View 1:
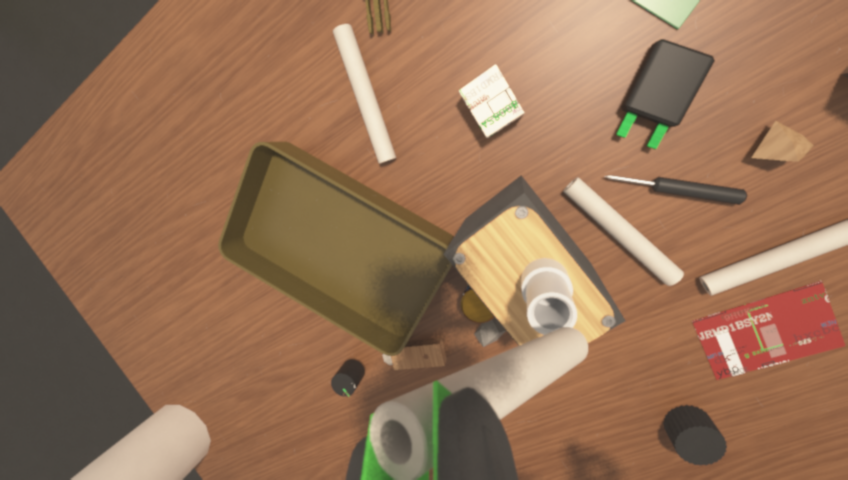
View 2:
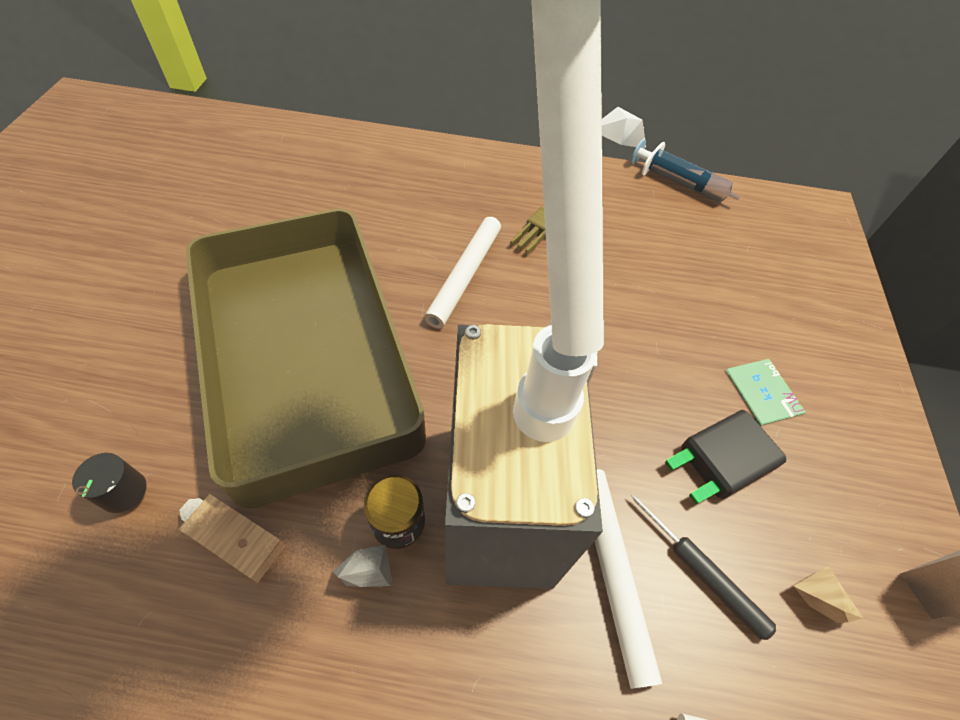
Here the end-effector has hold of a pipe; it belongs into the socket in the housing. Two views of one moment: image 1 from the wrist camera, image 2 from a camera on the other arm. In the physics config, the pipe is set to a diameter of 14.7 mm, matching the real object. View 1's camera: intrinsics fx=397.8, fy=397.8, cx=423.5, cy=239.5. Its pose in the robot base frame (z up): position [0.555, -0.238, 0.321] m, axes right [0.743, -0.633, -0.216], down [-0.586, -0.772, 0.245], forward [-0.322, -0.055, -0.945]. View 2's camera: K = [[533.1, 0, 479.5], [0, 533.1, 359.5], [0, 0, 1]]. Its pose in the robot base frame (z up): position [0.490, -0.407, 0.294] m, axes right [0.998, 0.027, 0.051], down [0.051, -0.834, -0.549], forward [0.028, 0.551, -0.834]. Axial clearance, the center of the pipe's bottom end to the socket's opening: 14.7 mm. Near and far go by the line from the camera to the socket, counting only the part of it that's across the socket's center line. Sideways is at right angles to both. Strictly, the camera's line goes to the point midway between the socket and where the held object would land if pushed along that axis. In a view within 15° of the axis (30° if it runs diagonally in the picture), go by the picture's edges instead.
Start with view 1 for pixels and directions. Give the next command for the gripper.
Swing the pipe's rear end 20 degrees to the right and 21 degrees further from the camera, pivoting on its tip. Shift the pipe 4 mm to the left and 7 mm nearer to the camera. Then slide it straight in.
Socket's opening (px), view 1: (551, 314)
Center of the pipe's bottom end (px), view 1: (569, 345)
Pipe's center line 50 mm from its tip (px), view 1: (516, 374)
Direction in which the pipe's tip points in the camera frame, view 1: [0.61, 0.03, 0.79]
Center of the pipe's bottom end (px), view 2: (577, 343)
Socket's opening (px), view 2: (564, 349)
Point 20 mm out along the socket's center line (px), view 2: (577, 310)
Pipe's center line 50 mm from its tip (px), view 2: (571, 165)
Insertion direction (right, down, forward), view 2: [-0.05, 0.55, 0.83]
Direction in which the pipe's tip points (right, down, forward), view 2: [0.12, 0.87, 0.48]
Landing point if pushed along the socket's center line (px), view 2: (568, 370)
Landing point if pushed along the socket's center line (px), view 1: (564, 328)
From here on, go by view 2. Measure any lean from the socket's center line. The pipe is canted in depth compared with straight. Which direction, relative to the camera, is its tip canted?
Toward the camera
